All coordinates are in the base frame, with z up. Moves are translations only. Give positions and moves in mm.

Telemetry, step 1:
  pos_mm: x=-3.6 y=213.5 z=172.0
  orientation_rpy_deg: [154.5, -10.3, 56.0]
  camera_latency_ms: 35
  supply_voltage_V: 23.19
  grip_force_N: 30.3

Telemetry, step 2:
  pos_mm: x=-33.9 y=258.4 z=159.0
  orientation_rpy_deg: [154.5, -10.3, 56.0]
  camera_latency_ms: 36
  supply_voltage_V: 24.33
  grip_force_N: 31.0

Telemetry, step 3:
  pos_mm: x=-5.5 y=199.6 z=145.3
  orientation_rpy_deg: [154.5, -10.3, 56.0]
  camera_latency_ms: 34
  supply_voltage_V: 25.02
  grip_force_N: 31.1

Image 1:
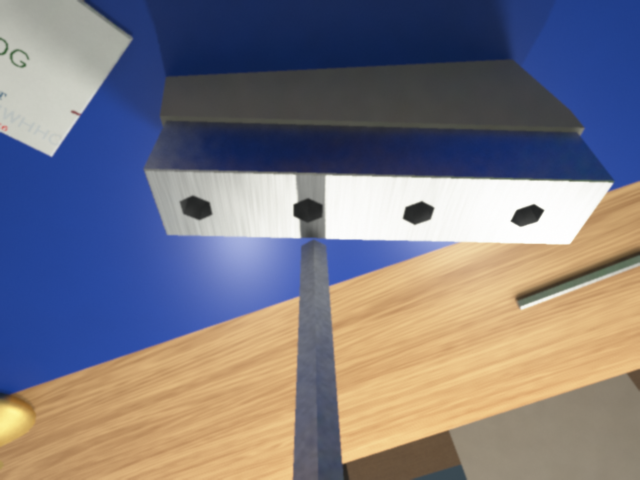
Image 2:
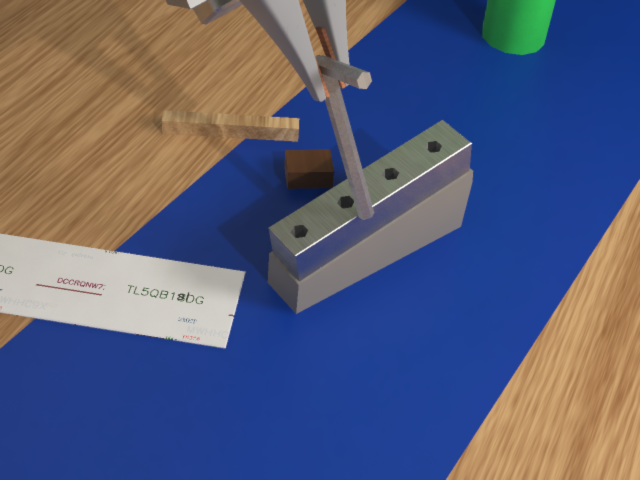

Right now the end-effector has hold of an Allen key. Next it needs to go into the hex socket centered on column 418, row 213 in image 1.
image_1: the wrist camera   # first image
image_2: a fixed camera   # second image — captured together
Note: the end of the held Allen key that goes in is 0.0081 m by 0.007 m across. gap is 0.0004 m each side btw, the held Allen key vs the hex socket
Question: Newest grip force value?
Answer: 31.1 N
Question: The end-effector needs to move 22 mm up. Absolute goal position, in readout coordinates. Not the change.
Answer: x=-5.5 y=199.6 z=167.3
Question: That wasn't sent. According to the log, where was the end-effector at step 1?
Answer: x=-3.6 y=213.5 z=172.0
